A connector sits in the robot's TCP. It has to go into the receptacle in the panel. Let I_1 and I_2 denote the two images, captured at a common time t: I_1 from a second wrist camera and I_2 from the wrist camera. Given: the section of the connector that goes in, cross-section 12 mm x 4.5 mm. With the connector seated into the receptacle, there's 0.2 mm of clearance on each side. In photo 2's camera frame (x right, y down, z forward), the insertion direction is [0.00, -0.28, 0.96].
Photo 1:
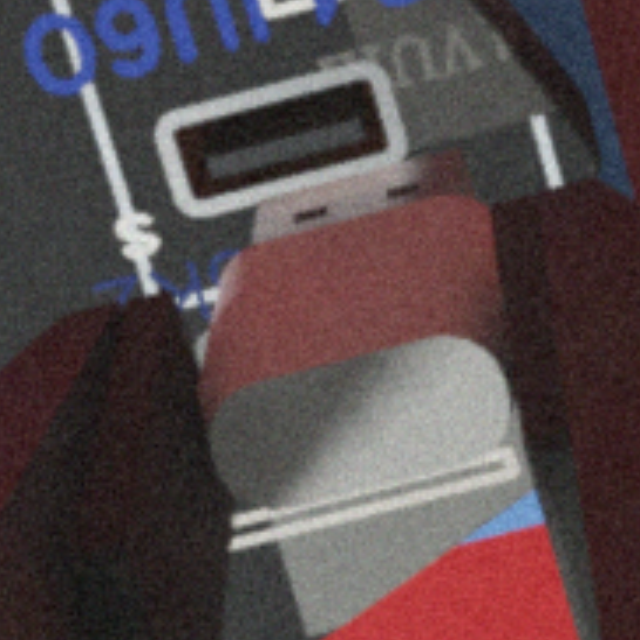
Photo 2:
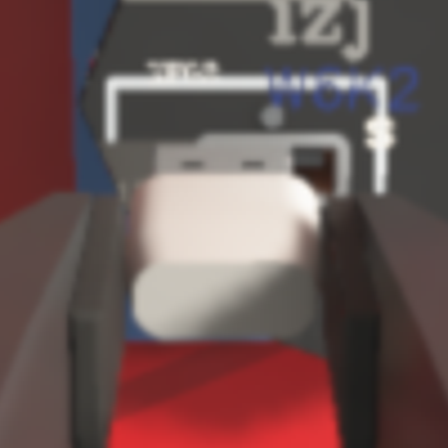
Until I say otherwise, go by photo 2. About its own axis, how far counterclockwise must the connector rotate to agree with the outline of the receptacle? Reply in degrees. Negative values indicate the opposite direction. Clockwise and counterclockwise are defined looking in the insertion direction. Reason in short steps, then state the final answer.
Across its tip, its midline runs from x=155, y=168 to x=288, y=168
Matched to the receptacle, that would run from x=155, y=168 to x=288, y=168
So it's rolled about 0°
=> 0

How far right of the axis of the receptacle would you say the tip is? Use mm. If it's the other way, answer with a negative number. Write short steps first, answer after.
Tip at x=221, y=168, receptacle at x=272, y=169
Gap along the axis ≈ 8.7 mm
Pushed straight in, it lands at x=221, y=143
Its miss has a component of 49.1 px left
Scale that way ≈ 10.57 px/mm
Offset = 49.1 / 10.57 = 4.6 mm
=> -4.6

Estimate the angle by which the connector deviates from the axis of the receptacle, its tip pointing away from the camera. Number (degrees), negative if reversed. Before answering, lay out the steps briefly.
Tip at x=221, y=168
30 mm back along its center line: x=224, y=292
If it were straight, that would be at x=221, y=278
The difference has a component of 14.7 px farther from the camera
At about 12.55 px/mm, that's 14.7 / 12.55 = 1.2 mm
Its back end leans asin(1.2 / 30) = 2° that way, so its tip points closer to the camera
=> -2

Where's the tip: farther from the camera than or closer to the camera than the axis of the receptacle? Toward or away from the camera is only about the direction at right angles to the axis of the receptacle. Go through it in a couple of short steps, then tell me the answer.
Photo 2: tip at x=221, y=168, receptacle at x=272, y=169
Photo 1: tip at x=369, y=208, receptacle at x=281, y=139
Let g be the gap along the axis, d the offset away from photo 2's camera, and s the offset to the right in photo 2
s ≈ -4.6 mm
In photo 2 it looks -0.5 mm out along the axis: 0.28 g + 0.96 d + 0.04 s = -0.5
In photo 1 it looks 3.4 mm out along the axis: 0.32 g - 0.87 d + 0.38 s = 3.4
Solving: g = 8.5 mm, d = -2.8 mm
=> Closer

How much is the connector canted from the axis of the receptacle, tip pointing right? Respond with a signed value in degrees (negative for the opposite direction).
0
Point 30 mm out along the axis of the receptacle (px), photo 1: x=262, y=332
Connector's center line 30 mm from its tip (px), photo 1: x=360, y=411
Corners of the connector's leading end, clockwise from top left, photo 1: x=257, y=198, x=461, y=145, x=481, y=218, x=279, y=271
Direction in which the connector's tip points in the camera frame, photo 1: [0.02, -0.18, 0.98]
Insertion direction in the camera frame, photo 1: [0.00, -0.22, 0.98]
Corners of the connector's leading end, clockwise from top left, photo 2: x=154, y=144, x=288, y=144, x=288, y=191, x=155, y=192
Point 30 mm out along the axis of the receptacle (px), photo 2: x=281, y=273
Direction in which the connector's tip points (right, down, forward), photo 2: [-0.01, -0.32, 0.95]
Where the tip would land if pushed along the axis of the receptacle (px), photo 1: x=369, y=159
